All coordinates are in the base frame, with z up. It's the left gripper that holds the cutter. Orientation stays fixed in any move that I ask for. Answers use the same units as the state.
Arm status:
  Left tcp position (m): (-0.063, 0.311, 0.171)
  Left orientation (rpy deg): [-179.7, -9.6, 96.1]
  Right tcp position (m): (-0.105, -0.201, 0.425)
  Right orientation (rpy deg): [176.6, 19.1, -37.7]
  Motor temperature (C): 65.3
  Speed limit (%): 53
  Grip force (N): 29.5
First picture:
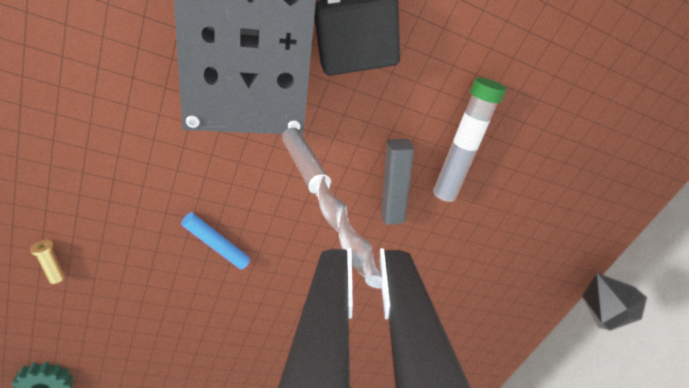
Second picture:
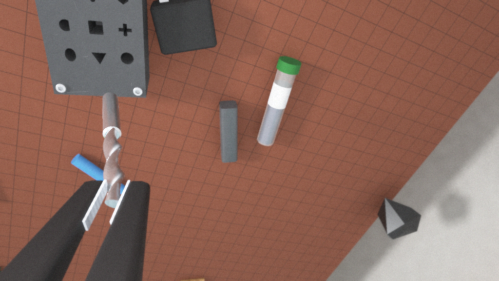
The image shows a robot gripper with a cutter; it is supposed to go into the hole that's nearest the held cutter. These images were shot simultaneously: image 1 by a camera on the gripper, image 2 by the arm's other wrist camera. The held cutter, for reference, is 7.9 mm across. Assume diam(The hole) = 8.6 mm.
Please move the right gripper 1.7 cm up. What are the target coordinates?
(-0.105, -0.201, 0.442)
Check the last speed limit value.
53%
